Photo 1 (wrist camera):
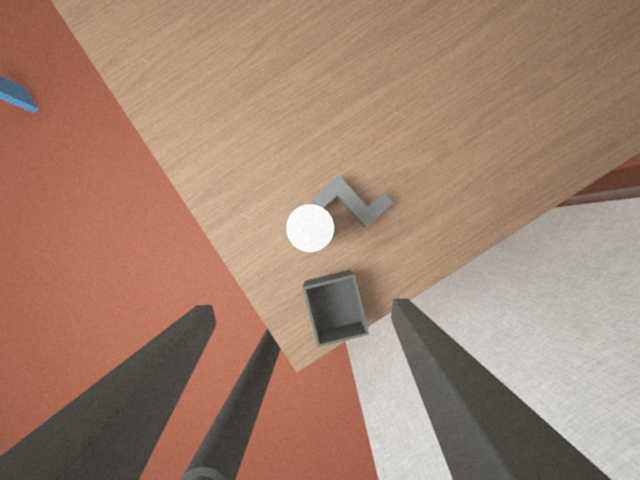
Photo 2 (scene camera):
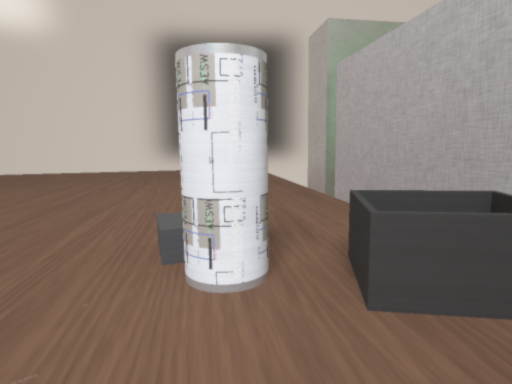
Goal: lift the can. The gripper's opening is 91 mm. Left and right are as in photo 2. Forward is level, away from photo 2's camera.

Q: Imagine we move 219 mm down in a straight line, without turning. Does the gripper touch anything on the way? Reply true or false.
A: false
